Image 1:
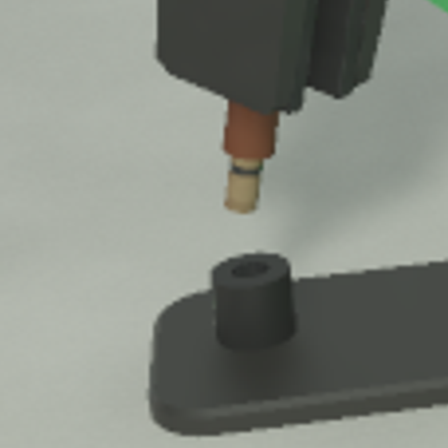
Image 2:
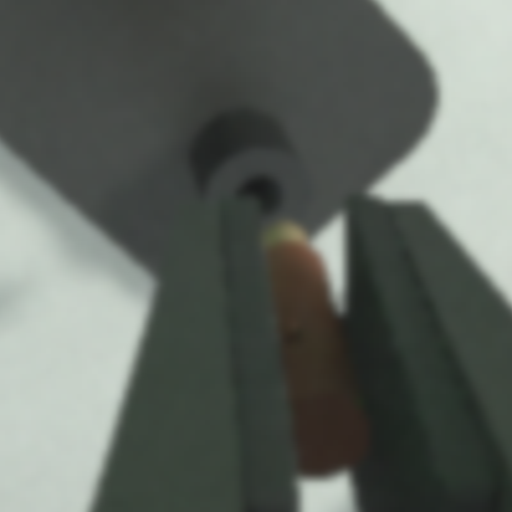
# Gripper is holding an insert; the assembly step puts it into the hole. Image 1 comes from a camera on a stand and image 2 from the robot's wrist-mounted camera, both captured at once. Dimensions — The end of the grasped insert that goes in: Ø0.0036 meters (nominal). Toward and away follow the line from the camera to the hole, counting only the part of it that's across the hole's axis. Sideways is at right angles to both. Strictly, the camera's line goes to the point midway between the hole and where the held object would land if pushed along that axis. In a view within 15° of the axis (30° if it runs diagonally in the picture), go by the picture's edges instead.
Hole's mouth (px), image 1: [249, 269]
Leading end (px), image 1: [240, 207]
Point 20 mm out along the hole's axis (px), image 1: [230, 103]
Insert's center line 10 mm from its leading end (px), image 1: [252, 123]
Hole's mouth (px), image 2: [259, 197]
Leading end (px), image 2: [283, 244]
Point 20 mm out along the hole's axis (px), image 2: [319, 330]
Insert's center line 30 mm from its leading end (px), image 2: [317, 428]
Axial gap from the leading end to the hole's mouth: 7.7 mm
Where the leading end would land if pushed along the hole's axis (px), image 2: [262, 197]
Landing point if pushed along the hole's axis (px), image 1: [248, 270]
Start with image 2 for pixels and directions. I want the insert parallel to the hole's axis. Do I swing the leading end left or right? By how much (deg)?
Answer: Left, 4.9°
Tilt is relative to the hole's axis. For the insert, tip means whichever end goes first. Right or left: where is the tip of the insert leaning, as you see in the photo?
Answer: right
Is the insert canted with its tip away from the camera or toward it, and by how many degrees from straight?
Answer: Tip away from the camera, 12.0°
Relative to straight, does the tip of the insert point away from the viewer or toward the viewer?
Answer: away
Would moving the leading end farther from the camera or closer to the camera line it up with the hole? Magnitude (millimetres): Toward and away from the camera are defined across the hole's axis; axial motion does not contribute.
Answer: Closer, 0.1 mm
